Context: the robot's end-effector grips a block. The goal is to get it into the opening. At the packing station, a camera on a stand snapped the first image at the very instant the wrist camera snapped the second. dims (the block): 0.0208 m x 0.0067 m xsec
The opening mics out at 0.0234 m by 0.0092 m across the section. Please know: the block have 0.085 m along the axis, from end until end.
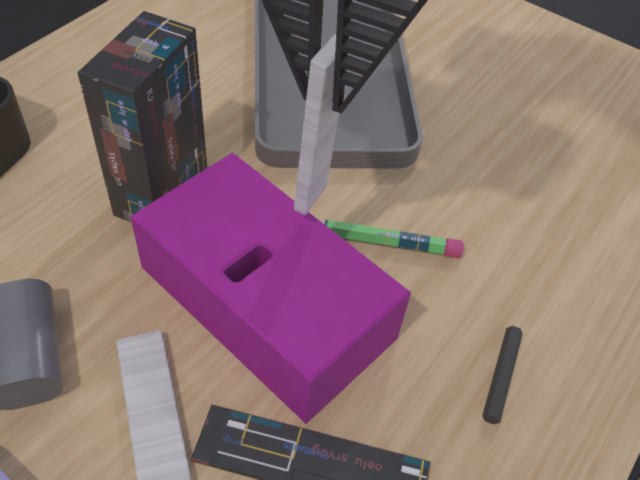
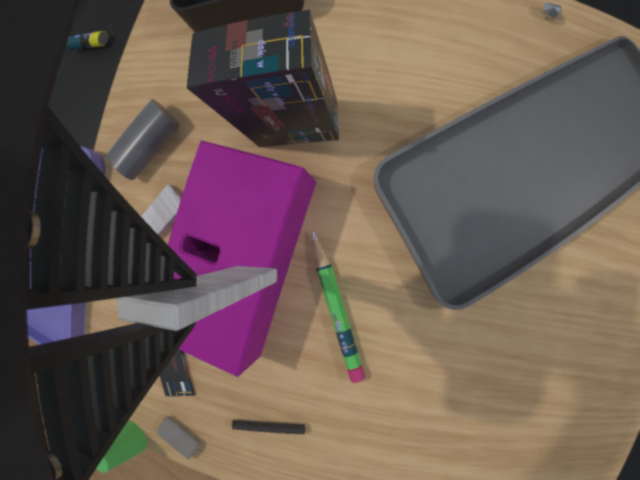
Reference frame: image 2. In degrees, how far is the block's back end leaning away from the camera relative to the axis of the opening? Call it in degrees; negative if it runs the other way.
+1

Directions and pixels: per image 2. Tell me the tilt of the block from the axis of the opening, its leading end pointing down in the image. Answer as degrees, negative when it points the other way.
-3

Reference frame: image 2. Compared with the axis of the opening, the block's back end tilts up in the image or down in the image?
Down

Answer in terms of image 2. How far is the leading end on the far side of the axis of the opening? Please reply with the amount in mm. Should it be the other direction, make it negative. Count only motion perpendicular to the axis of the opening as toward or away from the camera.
-35.8

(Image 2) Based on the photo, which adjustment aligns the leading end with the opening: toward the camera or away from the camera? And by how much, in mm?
Away, 35.8 mm

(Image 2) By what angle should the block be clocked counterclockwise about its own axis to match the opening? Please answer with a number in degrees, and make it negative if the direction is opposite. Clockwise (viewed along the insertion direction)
-16

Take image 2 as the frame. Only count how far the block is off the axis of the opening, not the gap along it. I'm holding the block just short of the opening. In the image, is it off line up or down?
down

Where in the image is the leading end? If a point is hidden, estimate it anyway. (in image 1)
(310, 198)

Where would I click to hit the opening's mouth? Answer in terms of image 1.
(248, 261)

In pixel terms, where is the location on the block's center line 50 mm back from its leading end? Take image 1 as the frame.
(321, 118)

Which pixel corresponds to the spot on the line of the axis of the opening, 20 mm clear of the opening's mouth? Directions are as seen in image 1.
(247, 233)

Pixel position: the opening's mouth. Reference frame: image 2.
(199, 249)

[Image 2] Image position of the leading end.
(256, 274)

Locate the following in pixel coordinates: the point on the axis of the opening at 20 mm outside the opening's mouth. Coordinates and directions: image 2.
(180, 249)

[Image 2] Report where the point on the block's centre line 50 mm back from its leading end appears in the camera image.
(206, 291)

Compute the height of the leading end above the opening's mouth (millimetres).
11.9 mm

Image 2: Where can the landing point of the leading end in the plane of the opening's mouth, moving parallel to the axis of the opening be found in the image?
(264, 272)

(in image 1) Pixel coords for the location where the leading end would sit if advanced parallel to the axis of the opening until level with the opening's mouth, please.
(308, 215)

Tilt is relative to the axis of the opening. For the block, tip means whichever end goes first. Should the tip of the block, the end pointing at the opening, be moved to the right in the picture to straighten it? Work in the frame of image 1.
Yes
